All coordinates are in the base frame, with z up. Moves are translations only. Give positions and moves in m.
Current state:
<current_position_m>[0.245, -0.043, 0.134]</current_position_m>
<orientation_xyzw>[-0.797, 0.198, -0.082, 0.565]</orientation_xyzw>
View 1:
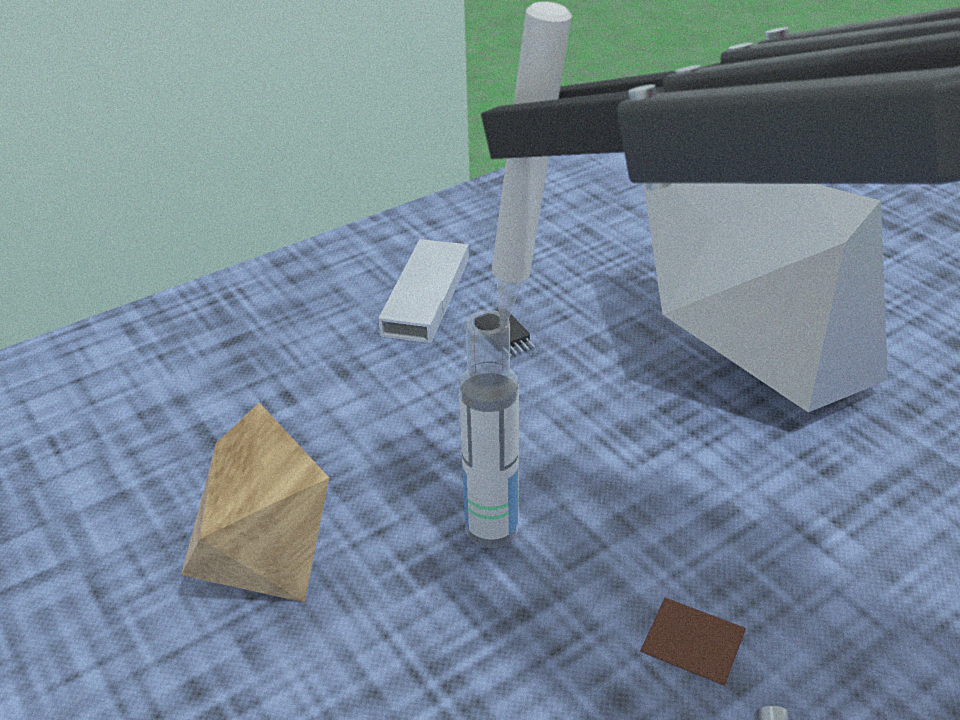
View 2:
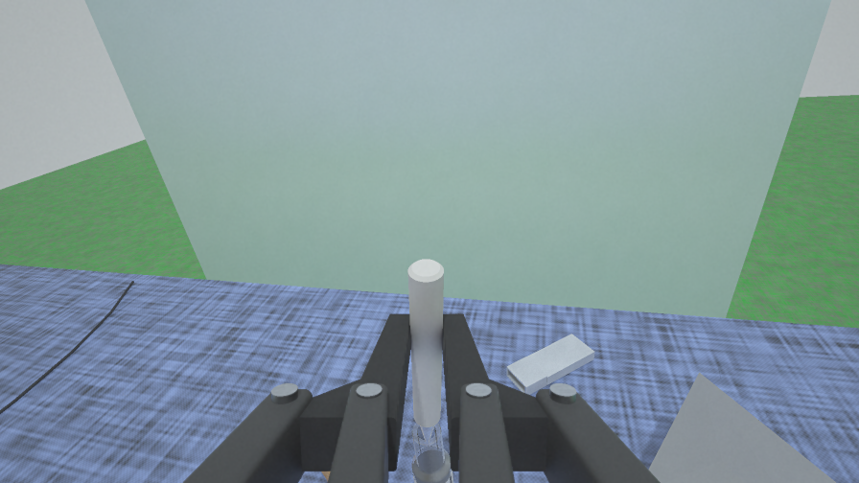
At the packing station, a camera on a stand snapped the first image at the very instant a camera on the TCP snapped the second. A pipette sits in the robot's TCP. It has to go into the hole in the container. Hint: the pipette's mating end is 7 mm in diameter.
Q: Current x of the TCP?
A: 0.245
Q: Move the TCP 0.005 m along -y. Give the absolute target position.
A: [0.245, -0.048, 0.134]
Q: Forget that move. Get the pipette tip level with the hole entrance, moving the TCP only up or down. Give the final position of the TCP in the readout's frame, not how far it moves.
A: [0.245, -0.043, 0.134]
